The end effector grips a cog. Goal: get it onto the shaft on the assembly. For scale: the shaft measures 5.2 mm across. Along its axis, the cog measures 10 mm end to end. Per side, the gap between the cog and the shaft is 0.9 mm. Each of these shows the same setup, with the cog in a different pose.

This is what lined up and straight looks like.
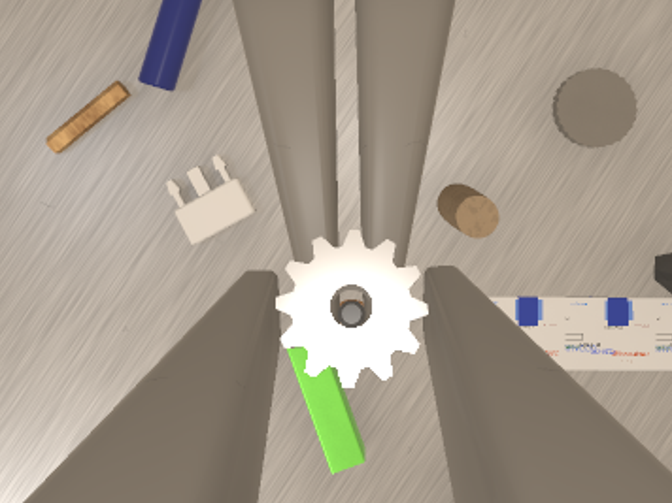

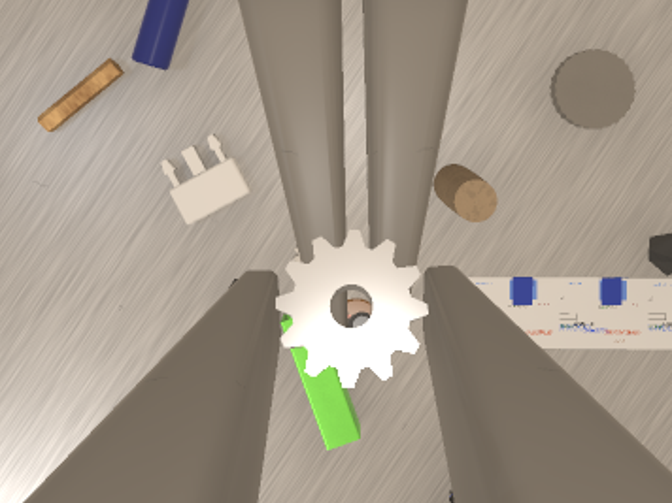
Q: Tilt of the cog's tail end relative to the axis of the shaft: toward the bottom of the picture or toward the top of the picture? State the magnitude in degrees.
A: 3° up
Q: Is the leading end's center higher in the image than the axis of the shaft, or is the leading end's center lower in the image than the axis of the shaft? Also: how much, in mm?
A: 2.7 mm higher
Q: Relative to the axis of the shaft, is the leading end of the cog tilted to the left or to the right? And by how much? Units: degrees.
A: 1° right
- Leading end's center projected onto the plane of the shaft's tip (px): [350, 310]

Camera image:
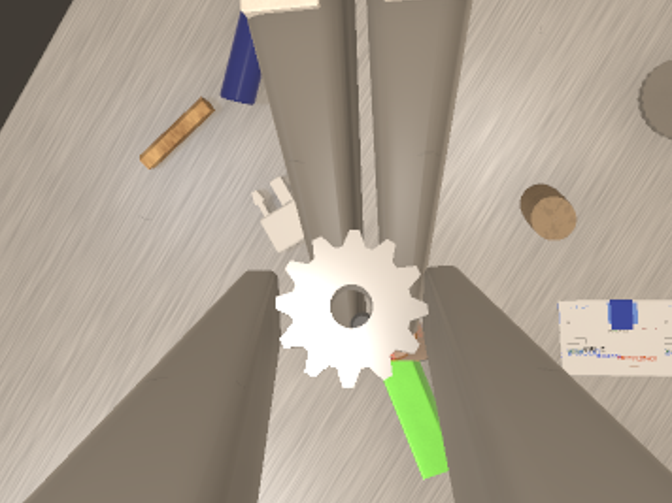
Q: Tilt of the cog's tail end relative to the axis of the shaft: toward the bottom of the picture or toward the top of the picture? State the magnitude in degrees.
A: 0°
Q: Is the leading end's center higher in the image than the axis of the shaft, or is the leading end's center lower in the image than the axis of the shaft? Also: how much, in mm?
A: 2.0 mm higher
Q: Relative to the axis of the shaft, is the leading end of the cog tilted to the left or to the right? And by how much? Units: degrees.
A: 9° left
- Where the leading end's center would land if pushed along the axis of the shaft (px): [363, 314]

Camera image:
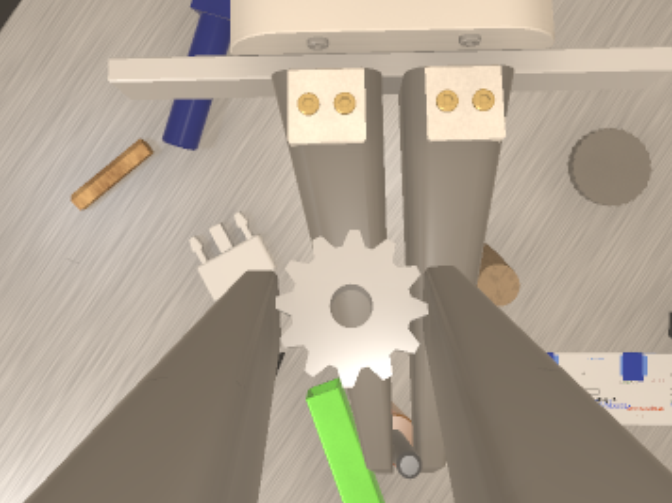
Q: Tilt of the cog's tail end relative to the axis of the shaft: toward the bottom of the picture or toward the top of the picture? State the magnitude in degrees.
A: 0°
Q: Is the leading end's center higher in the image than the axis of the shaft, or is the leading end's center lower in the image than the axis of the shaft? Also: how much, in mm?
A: 28.1 mm higher
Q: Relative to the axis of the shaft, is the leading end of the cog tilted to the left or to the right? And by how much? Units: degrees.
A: 0°
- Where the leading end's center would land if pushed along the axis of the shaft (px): [351, 319]
